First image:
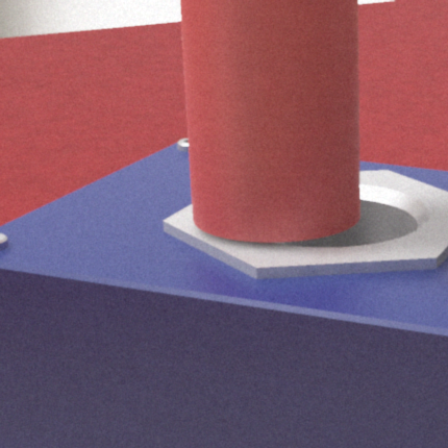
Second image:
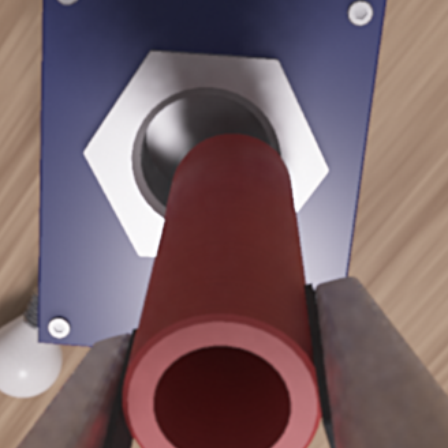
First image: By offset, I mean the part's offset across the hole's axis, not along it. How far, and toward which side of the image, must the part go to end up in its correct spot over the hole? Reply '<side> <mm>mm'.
right 8.6mm
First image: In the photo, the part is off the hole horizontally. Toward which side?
The left side
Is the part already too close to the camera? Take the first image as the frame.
Yes
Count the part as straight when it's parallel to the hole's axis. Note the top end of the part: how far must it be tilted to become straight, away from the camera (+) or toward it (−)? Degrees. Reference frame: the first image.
-2°
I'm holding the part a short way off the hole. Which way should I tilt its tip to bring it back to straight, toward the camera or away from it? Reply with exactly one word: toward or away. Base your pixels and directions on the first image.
away
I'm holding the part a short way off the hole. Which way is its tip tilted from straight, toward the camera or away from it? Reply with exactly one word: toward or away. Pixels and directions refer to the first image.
toward
